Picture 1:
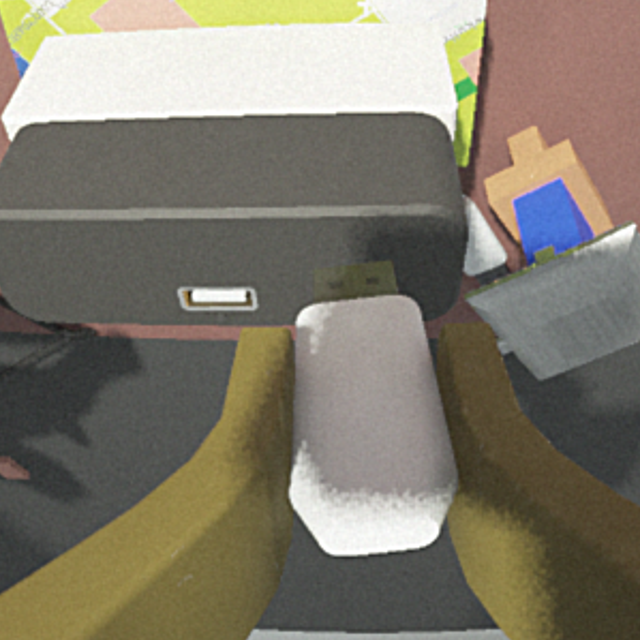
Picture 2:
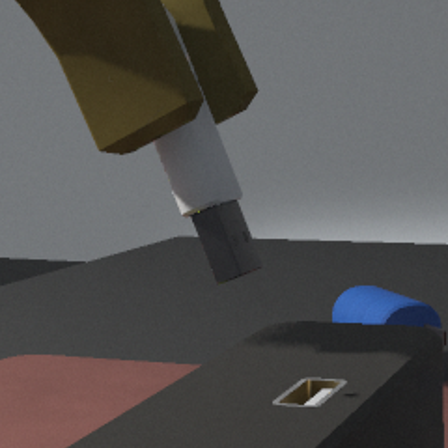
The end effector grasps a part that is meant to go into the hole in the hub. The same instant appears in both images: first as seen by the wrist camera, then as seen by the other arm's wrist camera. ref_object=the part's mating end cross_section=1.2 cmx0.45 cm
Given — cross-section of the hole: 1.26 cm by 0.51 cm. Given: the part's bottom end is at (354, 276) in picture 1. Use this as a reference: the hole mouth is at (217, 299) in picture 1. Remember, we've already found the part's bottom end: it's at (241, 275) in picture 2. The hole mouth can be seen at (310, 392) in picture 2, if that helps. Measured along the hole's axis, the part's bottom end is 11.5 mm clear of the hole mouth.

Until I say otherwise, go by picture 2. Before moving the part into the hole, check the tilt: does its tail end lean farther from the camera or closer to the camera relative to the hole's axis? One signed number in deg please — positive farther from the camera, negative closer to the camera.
9

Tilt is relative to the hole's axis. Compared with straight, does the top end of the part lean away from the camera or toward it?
away

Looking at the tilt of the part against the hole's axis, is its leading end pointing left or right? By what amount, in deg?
19° right

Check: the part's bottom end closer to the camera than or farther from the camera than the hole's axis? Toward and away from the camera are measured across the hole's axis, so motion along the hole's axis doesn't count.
farther

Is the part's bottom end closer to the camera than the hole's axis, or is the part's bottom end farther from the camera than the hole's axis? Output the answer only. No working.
farther

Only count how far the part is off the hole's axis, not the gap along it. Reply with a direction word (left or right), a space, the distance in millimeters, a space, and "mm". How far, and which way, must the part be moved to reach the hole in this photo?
right 9.6 mm

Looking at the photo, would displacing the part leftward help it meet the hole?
No

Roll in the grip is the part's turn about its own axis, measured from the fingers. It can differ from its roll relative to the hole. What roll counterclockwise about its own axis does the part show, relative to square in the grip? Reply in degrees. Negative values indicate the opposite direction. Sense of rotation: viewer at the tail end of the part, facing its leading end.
6

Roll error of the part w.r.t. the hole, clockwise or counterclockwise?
counterclockwise

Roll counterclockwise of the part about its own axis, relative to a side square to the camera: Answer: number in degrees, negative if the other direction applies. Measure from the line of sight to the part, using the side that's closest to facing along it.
-19
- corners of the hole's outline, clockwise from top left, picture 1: (181, 290), (250, 290), (253, 307), (186, 307)
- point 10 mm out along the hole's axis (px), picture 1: (212, 344)
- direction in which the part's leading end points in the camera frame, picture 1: [-0.03, -0.35, 0.93]
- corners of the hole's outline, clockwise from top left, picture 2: (277, 403), (307, 379), (342, 381), (313, 406)
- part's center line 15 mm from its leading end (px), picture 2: (207, 190)
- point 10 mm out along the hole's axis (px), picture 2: (308, 322)
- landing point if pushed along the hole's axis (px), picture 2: (244, 344)
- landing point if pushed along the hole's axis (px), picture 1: (352, 221)

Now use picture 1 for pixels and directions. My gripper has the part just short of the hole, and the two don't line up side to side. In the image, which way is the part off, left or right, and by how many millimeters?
Right, 22.1 mm

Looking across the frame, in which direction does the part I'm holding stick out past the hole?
To the right.
